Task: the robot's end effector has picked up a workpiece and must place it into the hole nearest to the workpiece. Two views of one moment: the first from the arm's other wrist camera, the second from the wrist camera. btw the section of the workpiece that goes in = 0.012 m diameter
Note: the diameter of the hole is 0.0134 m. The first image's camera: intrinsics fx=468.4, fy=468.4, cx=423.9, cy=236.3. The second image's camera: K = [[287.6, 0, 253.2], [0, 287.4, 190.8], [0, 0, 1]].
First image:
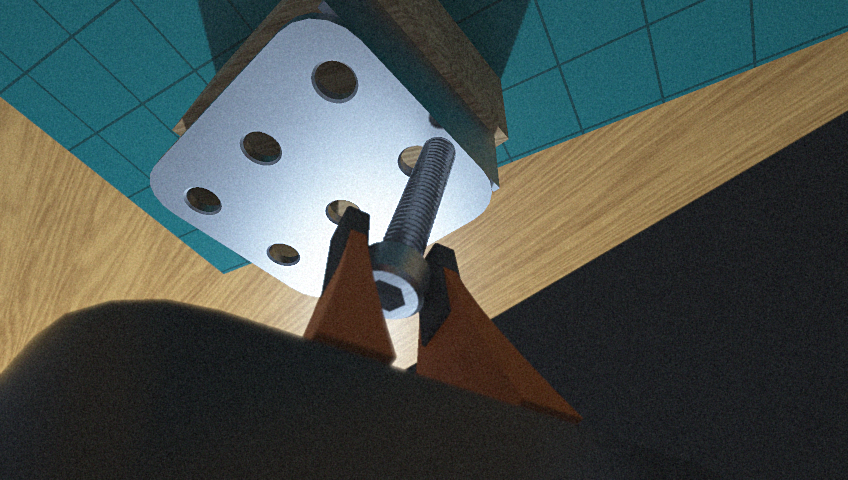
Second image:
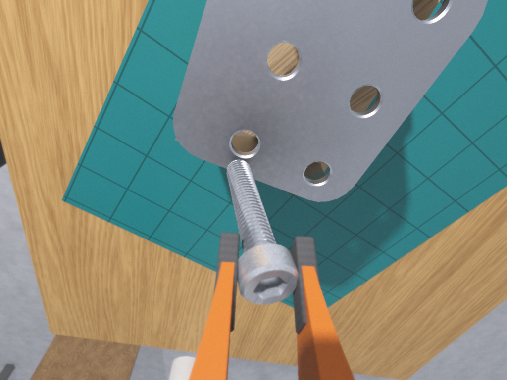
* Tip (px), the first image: (439, 151)
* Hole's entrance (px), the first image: (418, 162)
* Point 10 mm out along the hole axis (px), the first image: (416, 179)
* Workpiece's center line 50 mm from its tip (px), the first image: (404, 243)
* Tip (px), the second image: (238, 169)
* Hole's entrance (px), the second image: (244, 144)
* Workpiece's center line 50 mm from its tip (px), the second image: (257, 241)
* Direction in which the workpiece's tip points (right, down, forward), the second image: [-0.18, -0.57, 0.80]
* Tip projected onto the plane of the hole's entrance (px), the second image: (238, 164)
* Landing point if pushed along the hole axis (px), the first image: (439, 143)
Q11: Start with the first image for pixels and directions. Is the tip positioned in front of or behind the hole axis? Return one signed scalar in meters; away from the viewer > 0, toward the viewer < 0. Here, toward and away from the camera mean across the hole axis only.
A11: -0.009
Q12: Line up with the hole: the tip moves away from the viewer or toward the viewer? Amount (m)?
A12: Away, 0.009 m
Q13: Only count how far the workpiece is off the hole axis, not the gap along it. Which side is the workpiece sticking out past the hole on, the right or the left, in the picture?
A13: right
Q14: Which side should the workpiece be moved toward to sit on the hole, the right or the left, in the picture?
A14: left
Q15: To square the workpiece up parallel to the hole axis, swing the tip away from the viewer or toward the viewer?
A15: Toward
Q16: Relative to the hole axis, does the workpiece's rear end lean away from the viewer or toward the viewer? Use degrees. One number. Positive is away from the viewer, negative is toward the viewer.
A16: -5
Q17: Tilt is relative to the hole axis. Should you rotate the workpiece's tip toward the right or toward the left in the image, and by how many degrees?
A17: Toward the left, 10°
